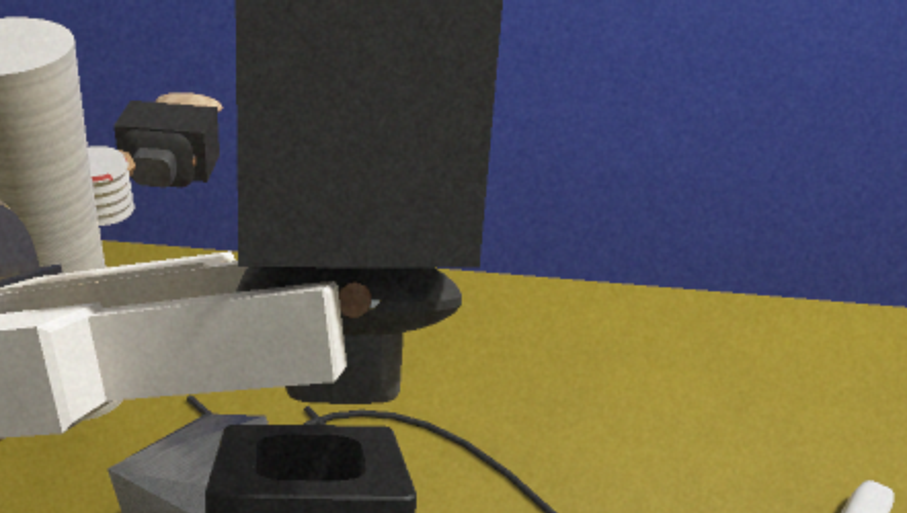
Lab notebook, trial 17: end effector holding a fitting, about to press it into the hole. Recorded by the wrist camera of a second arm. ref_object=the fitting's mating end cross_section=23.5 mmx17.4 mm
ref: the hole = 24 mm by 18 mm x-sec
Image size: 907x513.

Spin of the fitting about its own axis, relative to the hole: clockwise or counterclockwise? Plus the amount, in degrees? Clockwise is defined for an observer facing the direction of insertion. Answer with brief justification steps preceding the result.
Across its tip, its midline runs from (287, 385) to (391, 386)
Matched to the hole, that would run from (287, 385) to (392, 386)
So it's rolled about 1° counterclockwise
Final answer: 1 deg counterclockwise

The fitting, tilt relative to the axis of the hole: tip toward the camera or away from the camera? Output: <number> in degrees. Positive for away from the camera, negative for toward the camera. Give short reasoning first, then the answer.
If it were straight, the fitting would be seen about 77° from end-on
It's seen about 77° from end-on
Its rear end leans 77 - 77 = 0°
Final answer: 0

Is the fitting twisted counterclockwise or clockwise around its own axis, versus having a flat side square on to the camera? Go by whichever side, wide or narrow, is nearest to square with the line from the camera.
Counterclockwise

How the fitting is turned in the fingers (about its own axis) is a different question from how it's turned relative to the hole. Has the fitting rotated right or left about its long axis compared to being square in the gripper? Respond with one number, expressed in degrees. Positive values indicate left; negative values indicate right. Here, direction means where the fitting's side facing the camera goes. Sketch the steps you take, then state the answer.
Across its tip, its midline runs from (287, 385) to (391, 386)
Square in the fingers, that would run from (289, 382) to (391, 389)
So it's rolled about 14° right
Final answer: -14

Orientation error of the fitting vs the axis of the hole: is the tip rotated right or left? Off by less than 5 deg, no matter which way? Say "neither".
neither
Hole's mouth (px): (309, 455)
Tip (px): (339, 385)
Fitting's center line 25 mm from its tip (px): (345, 220)
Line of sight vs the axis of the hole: 72 deg
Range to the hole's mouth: 13.7 cm
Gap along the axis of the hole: 11.8 mm
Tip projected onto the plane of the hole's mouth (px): (337, 456)
